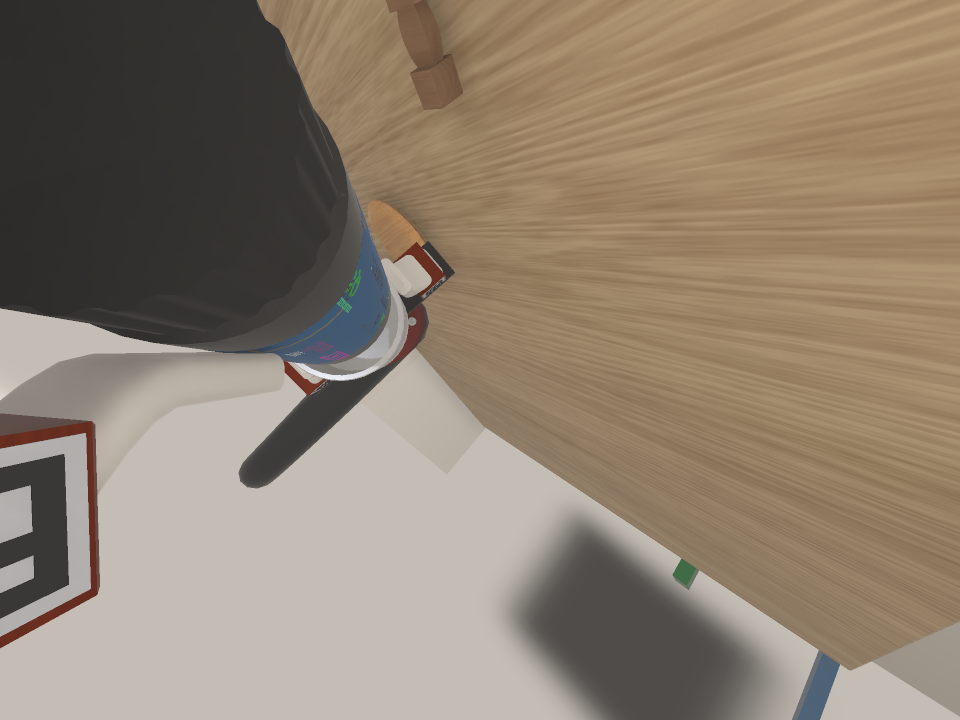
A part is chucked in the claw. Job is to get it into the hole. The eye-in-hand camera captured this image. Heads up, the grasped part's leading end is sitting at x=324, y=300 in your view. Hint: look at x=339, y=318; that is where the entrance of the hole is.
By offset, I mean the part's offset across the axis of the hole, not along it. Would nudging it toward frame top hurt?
Yes
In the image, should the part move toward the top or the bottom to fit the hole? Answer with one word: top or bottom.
bottom
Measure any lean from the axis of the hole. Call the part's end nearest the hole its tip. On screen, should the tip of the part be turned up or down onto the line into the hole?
up
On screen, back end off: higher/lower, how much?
Higher, 6°
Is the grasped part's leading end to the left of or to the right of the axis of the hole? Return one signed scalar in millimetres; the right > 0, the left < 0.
2
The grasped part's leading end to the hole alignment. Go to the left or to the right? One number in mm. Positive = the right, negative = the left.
-2
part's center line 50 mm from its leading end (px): x=232, y=227
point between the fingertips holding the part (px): x=250, y=237
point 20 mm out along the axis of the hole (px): x=324, y=313
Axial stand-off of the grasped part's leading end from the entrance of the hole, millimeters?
Unclear when looking along the axis: roughly 25 to 41 mm. A side view would settle it.
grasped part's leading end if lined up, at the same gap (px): x=317, y=311
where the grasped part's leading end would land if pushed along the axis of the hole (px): x=345, y=309
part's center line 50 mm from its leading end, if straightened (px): x=232, y=259
